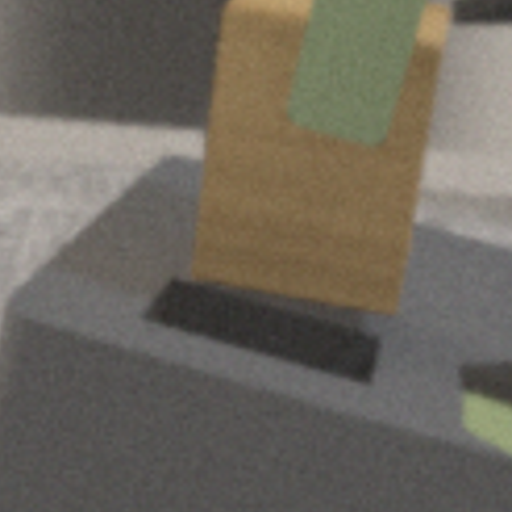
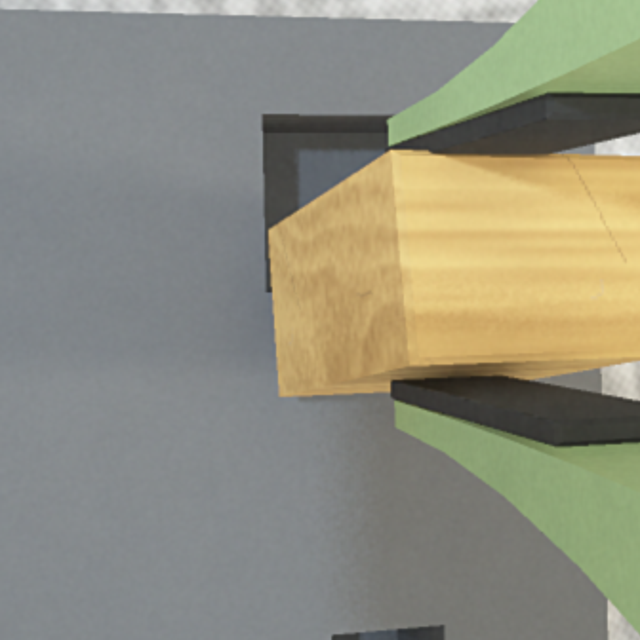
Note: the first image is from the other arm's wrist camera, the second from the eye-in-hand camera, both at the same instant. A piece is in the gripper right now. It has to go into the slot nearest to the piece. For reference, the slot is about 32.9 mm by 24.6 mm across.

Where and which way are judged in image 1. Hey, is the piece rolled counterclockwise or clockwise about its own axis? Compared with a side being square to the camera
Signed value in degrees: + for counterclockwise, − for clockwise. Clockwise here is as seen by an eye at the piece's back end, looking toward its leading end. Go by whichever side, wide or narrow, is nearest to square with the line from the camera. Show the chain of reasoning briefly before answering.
Across its leading end, its midline runs from [208, 253] to [396, 288]
Square to the camera, that would run from [207, 256] to [397, 285]
So it's rolled about 4° clockwise
=> -4

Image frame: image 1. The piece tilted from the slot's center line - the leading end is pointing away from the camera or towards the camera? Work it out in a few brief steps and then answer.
If it were straight, the piece would be seen about 76° from end-on
It's seen about 67° from end-on
Its back end leans 76 - 67 = 9° towards the camera, so its leading end points away from the camera
=> Away

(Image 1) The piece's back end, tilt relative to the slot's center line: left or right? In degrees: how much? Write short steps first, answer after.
Leading end at [302, 271]
20 mm back along its center line: [321, 146]
If it were straight, that would be at [337, 143]
The difference has a component of 14.9 px left
At about 6.8 px/mm, that's 14.9 / 6.8 = 2.2 mm
Its back end leans asin(2.2 / 20) = 6° that way, so its leading end points right
=> 6 degrees left

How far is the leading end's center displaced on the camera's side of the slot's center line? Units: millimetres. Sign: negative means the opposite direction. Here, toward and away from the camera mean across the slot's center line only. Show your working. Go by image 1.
Image 1: leading end at [302, 271], slot at [266, 328]
Image 2: leading end at [378, 311], slot at [378, 202]
Let g be the gap along the axis, d the offset away from image 1's camera, and s the offset to the right in image 1
s ≈ 2.9 mm
In image 1 it looks 9.7 mm out along the axis: 0.96 g + 0.29 d = 9.7
In image 2 it looks 14.4 mm across the axis (down is positive): 0.99 d - 0.15 s = 14.4
Solving: g = 5.6 mm, d = 15.0 mm
=> -15.0

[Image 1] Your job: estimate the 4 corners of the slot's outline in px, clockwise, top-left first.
[171, 276], [382, 337], [372, 386], [139, 318]

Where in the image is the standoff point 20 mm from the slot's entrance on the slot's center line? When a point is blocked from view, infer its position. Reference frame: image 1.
[302, 195]

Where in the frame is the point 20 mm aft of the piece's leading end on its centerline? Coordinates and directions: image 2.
[444, 287]

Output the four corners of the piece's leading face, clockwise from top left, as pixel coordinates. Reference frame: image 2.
[272, 236], [466, 236], [481, 382], [282, 391]

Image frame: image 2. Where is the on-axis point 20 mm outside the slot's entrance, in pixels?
[428, 191]

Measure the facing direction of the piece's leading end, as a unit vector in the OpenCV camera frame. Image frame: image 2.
[-0.31, 0.18, 0.93]

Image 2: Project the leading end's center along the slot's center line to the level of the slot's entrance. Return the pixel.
[365, 310]

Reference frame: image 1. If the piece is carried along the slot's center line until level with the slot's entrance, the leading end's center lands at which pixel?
[292, 306]

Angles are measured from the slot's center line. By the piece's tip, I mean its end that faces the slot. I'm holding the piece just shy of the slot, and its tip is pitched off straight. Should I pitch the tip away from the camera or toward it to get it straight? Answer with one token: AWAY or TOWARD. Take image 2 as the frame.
AWAY

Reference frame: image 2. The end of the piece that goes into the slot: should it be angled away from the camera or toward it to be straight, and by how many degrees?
Away from the camera, 6°
